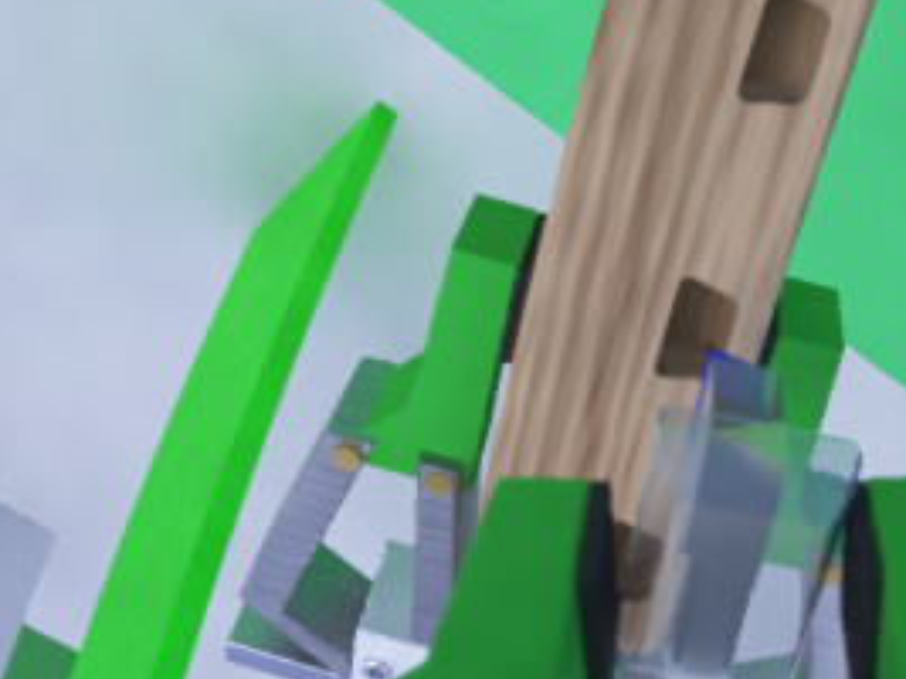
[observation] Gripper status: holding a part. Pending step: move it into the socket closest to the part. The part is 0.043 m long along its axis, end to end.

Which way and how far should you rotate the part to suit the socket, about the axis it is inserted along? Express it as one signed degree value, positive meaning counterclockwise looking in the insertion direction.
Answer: -3°
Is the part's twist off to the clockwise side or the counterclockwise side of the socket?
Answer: counterclockwise
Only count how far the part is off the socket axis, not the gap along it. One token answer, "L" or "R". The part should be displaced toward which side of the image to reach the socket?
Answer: L
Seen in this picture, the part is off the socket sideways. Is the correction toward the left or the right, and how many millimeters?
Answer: Toward the left, 4.0 mm
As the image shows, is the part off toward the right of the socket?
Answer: Yes
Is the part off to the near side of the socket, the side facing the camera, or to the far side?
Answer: far
